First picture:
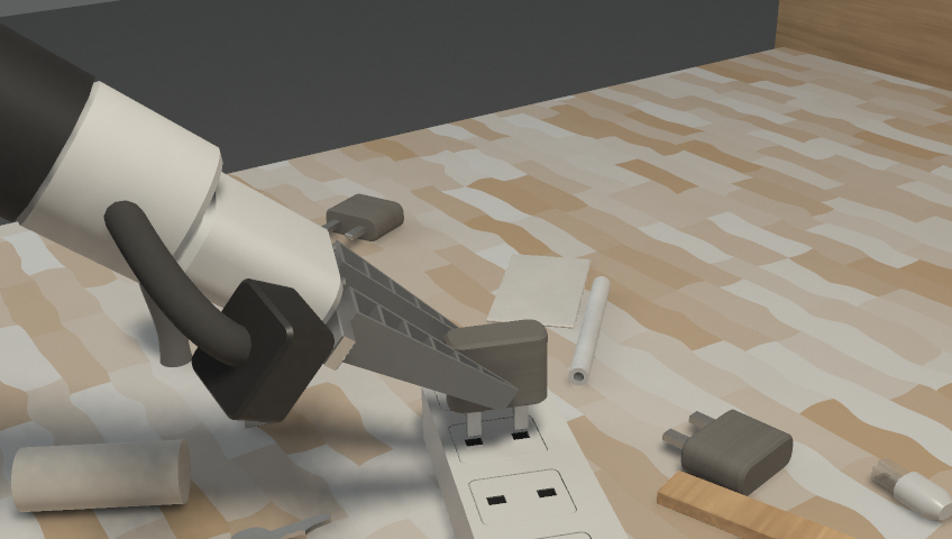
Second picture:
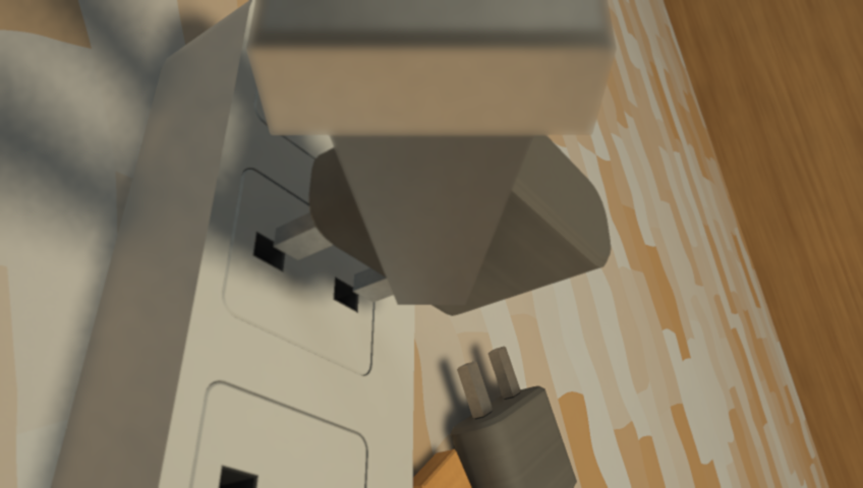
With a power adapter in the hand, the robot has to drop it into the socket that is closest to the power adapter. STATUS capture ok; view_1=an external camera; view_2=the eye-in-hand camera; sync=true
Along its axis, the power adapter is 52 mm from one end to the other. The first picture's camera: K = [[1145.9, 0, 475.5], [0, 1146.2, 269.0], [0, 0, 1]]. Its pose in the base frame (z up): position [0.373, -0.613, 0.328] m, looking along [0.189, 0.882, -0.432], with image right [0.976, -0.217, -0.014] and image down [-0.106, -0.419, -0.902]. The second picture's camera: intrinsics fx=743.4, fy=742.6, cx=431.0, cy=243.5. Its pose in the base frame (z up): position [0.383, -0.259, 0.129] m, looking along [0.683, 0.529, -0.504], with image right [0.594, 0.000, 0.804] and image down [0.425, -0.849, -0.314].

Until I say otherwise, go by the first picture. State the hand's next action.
It's lined up and straight, so slide it straight in.
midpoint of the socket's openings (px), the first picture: [497, 438]
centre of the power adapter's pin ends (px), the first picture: [497, 430]
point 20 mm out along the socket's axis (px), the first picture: [497, 401]
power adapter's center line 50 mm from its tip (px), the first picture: [495, 335]
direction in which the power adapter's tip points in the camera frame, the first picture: [0.02, 0.90, 0.43]
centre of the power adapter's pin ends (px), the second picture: [325, 268]
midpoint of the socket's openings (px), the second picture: [310, 274]
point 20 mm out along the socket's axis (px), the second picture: [386, 243]
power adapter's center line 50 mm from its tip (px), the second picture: [544, 177]
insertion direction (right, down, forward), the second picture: [-0.80, 0.31, 0.50]
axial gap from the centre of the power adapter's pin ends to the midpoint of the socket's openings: 4.3 mm
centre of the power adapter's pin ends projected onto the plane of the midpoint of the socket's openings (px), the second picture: [310, 274]
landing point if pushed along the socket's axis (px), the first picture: [497, 438]
